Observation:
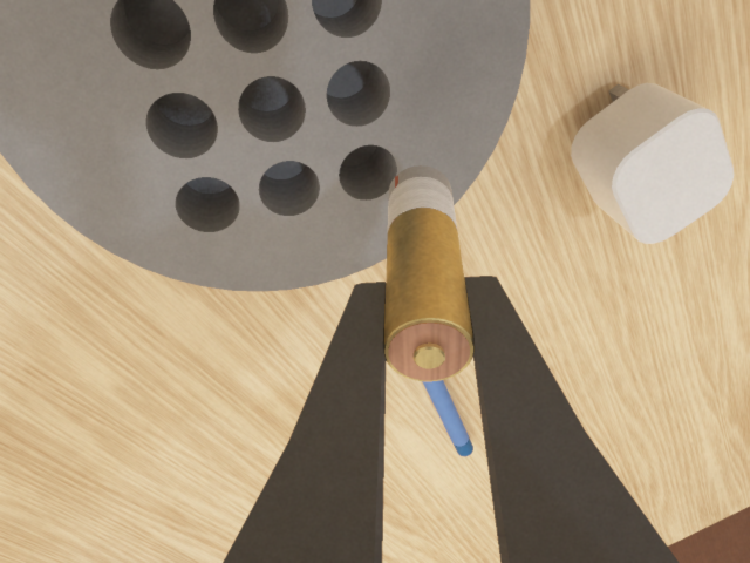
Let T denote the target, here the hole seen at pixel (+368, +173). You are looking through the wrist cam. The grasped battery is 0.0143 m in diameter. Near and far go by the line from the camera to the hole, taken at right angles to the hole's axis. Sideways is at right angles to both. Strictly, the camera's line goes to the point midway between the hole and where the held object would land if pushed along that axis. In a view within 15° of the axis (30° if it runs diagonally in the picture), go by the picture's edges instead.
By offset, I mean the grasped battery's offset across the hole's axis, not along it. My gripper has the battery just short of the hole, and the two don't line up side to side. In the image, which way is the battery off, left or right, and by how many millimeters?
Right, 8.6 mm

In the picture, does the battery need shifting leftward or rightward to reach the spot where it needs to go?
It needs shifting leftward.

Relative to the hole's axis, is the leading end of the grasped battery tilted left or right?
Right

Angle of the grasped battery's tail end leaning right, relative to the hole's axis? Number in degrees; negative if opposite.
-15

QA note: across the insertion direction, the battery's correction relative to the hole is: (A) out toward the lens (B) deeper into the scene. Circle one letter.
B

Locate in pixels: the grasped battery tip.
x=419, y=193

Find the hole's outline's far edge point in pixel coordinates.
x=381, y=195

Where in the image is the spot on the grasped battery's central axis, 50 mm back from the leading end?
x=429, y=353

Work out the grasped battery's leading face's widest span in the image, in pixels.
63 px

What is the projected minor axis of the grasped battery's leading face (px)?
55 px

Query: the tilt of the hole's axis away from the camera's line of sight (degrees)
28°

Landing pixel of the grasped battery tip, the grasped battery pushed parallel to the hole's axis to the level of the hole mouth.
x=388, y=145

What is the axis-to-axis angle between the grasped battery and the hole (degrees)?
15°
